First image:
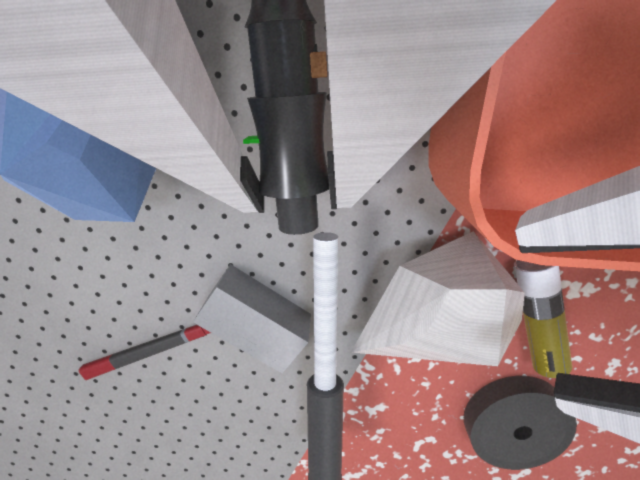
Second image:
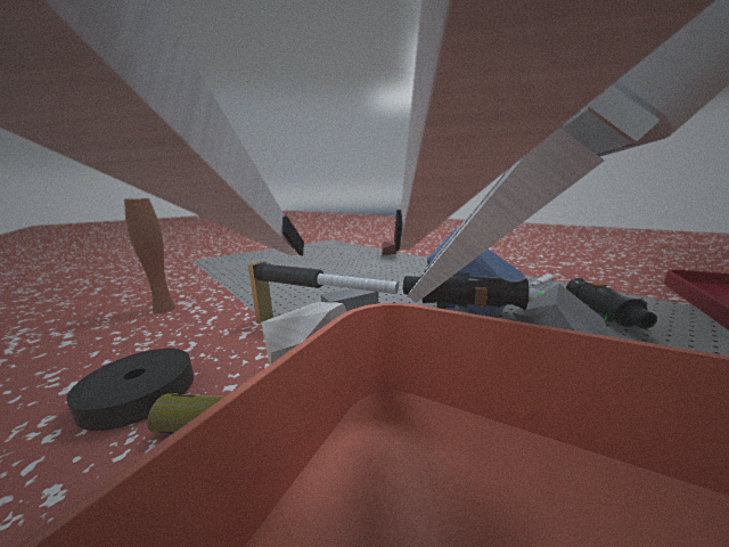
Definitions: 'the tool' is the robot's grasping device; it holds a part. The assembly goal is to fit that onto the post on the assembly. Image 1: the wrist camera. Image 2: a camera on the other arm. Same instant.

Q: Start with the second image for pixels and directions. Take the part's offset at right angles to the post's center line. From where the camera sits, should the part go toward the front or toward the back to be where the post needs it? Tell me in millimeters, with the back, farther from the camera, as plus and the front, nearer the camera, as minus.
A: -7 mm
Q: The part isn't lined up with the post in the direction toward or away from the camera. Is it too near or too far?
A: Too far
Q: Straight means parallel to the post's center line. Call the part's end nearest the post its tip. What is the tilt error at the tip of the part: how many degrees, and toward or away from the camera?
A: 2.8° toward the camera
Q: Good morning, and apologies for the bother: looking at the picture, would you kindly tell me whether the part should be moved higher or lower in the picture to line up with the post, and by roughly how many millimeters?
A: Lower, by 2 mm
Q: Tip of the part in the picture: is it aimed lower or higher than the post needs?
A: lower
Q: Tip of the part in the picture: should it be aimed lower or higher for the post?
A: higher
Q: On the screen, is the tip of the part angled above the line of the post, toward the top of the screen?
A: No
